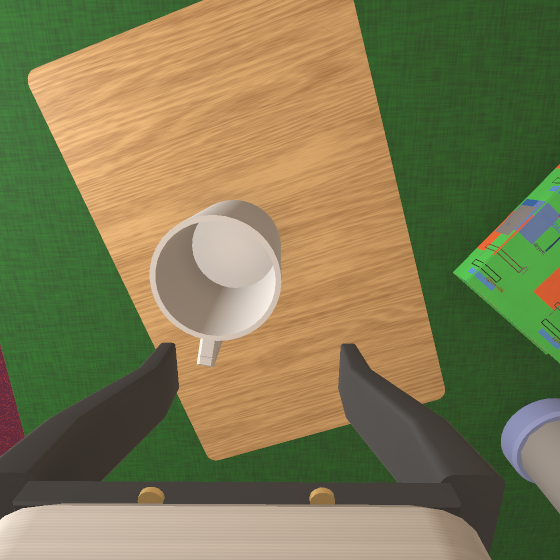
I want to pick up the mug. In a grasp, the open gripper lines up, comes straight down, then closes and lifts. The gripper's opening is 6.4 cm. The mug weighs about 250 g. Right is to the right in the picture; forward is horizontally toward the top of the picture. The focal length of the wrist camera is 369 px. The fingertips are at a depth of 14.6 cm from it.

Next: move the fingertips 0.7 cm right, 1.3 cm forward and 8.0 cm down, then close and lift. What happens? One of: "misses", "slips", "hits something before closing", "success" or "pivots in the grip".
misses
